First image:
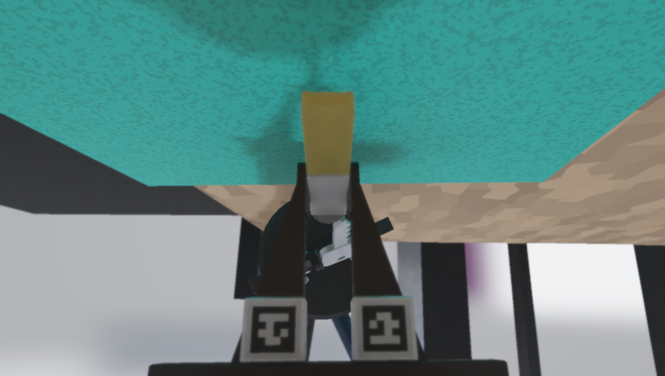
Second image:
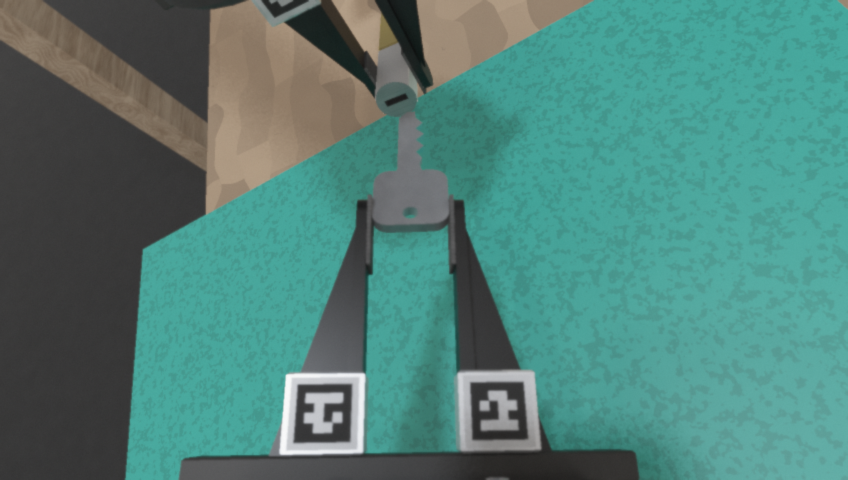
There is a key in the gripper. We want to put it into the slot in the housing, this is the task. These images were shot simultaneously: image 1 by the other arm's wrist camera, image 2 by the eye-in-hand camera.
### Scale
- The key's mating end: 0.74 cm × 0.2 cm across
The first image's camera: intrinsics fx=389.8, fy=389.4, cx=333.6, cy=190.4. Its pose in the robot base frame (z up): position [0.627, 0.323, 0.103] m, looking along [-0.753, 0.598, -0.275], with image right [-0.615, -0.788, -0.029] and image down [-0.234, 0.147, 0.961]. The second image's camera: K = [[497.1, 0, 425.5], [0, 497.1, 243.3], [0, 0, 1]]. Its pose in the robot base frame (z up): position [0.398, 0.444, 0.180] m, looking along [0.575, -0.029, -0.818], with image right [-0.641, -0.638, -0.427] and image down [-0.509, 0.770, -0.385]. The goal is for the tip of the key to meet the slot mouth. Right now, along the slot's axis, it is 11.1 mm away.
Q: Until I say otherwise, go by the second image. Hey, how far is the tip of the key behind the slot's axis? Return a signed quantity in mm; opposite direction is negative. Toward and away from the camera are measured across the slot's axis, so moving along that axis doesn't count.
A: -3

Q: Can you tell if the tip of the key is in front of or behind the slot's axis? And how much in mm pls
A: 3 mm in front

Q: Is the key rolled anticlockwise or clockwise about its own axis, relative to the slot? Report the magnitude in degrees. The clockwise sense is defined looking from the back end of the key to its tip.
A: 22 degrees clockwise

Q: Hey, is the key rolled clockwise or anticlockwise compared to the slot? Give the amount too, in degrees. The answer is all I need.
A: 22 degrees clockwise

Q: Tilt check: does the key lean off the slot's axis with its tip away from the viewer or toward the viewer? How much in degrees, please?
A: 1 degree away

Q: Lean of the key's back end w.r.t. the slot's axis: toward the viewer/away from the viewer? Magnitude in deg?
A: 1 degree toward
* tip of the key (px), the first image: (342, 219)
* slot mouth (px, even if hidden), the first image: (328, 206)
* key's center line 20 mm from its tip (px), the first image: (341, 238)
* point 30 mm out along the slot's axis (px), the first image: (328, 235)
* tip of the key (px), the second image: (411, 114)
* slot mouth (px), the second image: (396, 99)
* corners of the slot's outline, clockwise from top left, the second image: (384, 101), (405, 92), (408, 98), (387, 106)
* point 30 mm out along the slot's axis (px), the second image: (394, 162)
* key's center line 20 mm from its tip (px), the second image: (411, 157)
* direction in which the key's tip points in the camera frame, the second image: [-0.01, -0.77, 0.63]
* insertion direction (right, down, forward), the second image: [-0.02, -0.78, 0.62]
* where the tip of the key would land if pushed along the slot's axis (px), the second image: (411, 93)
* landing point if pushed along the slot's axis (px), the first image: (343, 206)
